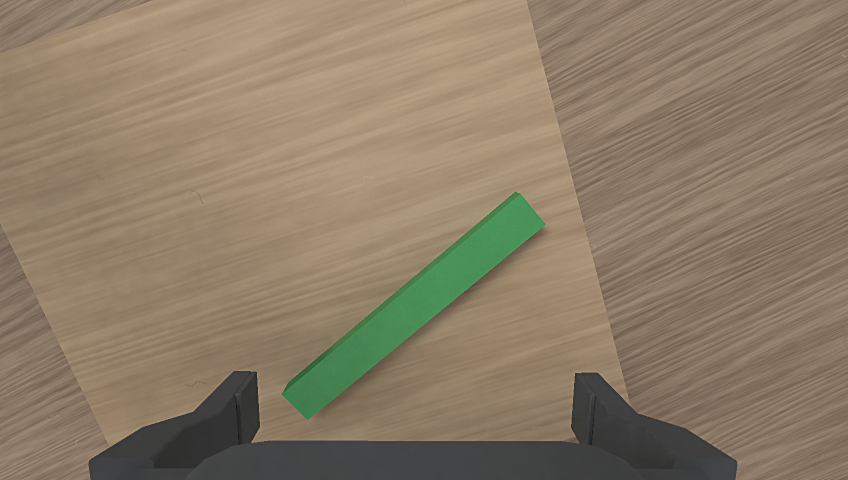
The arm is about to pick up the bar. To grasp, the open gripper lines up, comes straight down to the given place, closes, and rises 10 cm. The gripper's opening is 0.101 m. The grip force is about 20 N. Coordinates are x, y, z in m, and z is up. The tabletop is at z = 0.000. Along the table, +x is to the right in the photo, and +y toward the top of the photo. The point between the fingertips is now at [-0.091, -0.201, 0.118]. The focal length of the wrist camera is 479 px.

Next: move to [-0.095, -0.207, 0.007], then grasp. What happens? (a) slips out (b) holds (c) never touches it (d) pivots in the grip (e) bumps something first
b

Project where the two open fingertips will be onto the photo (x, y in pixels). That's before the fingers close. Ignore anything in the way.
[317, 307] and [501, 308]

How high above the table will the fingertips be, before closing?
0.007 m

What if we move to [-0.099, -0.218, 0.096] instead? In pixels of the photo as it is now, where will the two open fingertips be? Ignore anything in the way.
[257, 412] and [529, 413]

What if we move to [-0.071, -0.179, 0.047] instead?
[350, 277] and [570, 278]
